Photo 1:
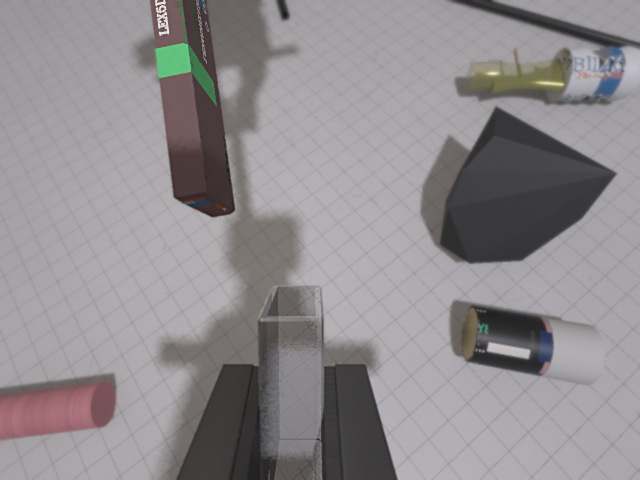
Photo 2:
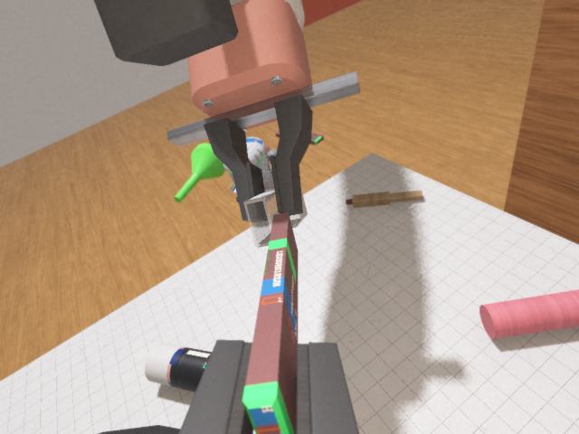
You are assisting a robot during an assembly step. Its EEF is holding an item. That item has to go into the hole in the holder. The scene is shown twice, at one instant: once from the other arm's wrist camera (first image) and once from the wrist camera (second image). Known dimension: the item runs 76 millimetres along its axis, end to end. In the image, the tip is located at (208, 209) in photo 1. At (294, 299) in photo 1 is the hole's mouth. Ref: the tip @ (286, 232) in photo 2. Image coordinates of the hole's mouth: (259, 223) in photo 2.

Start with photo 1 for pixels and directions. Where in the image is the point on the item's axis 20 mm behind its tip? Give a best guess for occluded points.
(195, 104)

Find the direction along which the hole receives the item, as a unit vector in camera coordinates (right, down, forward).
[0.00, 0.99, 0.13]

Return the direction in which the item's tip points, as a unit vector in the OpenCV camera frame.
[0.16, 0.98, -0.11]

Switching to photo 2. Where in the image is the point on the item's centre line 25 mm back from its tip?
(283, 269)

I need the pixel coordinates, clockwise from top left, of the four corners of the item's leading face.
(276, 215), (286, 213), (295, 248), (285, 249)

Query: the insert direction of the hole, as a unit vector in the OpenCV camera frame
[0.25, -0.22, 0.94]

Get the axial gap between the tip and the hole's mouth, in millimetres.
15.8

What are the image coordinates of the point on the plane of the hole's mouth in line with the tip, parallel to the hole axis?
(295, 222)

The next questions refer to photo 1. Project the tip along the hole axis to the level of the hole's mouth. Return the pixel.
(211, 295)

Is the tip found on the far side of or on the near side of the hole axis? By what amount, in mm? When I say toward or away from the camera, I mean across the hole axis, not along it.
5.1 mm to the far side

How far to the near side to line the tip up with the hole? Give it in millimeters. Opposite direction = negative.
5.1

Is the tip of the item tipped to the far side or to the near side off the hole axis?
Near side

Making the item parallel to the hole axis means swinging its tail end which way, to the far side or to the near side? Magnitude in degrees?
15° to the near side

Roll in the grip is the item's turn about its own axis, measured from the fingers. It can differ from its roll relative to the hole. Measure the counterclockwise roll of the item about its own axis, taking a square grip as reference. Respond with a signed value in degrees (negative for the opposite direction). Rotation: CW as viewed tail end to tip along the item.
13

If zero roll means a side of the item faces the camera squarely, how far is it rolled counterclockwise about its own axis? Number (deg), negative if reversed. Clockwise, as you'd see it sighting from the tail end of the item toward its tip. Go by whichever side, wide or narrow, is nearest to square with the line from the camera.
-18

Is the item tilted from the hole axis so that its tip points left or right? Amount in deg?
7° right

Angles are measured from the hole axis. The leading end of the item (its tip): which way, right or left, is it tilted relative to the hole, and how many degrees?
Right, 7°

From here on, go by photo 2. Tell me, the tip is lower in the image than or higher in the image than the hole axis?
Higher

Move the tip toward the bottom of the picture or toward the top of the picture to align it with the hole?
Down

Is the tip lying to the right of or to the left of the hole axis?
Right

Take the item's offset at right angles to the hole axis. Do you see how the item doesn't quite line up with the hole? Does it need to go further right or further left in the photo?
It needs to go further left.
